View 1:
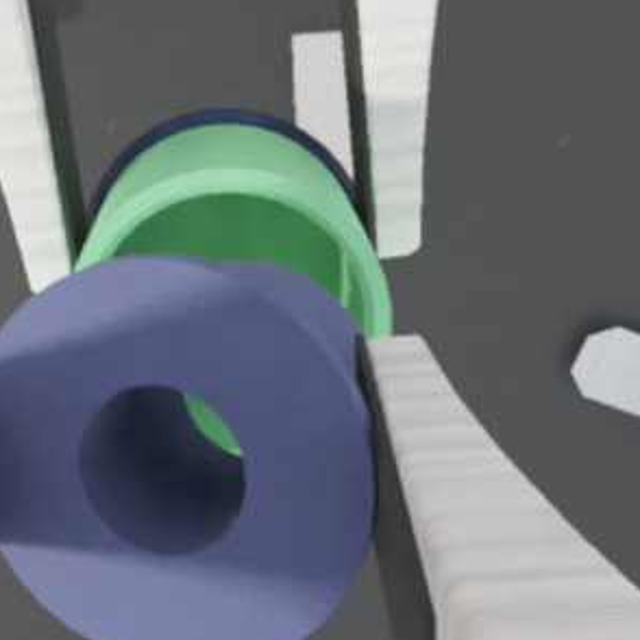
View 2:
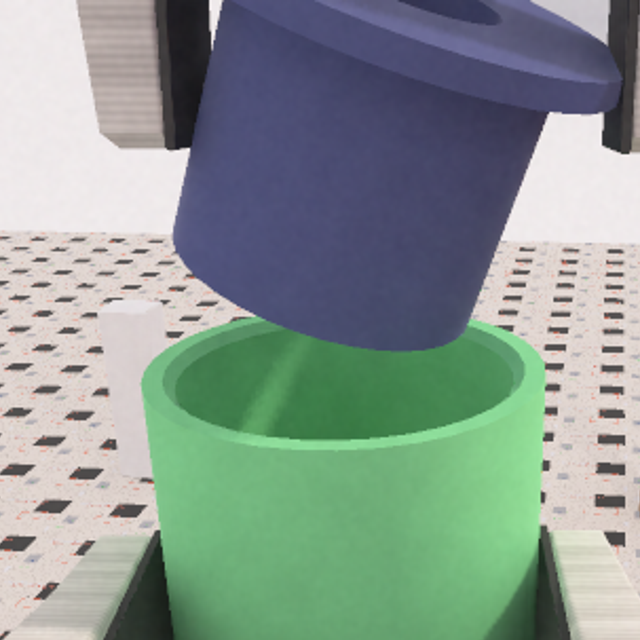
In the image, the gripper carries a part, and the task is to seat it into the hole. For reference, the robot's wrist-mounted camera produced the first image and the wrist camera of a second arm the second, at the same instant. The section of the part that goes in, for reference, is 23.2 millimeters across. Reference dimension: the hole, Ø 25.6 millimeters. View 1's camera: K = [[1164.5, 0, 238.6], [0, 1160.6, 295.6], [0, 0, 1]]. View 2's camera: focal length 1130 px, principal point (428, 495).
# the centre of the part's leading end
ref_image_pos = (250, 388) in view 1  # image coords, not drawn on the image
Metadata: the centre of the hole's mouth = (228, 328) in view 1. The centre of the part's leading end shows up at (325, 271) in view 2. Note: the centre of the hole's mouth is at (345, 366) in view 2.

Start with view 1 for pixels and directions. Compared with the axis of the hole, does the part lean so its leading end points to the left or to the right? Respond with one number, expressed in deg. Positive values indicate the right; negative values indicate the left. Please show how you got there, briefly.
Leading end at (250, 388)
20 mm back along its center line: (165, 466)
If it were straight, that would be at (257, 490)
The difference has a component of 91.1 px to the left
At about 13.8 px/mm, that's 91.1 / 13.8 = 6.6 mm
Its rear end leans asin(6.6 / 20) = 19° that way, so its leading end points to the right
Answer: 19
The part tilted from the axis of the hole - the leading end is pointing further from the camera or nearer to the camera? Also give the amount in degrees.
5 deg further
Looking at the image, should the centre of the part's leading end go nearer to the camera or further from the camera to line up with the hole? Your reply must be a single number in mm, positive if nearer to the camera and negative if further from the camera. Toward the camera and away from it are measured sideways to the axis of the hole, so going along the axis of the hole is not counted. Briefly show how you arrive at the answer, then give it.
View 1: leading end at (250, 388), hole at (228, 328)
View 2: leading end at (325, 271), hole at (345, 366)
Let g be the gap along the axis, d the offset away from view 1's camera, and s the offset to the right in view 1
s ≈ 1.7 mm
In view 1 it looks 5.3 mm out along the axis: 0.32 g + 0.95 d - 0.02 s = 5.3
In view 2 it looks 7.3 mm out along the axis: 0.94 g + 0.34 d + 0.05 s = 7.3
Solving: g = 6.4 mm, d = 3.4 mm
Answer: 3.4
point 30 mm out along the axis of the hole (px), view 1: (231, 468)
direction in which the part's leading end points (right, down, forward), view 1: [0.32, -0.21, 0.92]
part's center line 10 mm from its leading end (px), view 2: (362, 146)
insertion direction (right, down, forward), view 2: [0.01, 0.89, 0.45]
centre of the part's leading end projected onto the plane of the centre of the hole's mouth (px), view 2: (329, 350)
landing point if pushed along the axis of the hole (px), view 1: (248, 363)
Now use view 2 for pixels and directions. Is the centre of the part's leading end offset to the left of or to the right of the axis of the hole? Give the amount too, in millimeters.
1.2 mm left
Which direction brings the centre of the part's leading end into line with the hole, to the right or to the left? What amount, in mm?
1.2 mm right
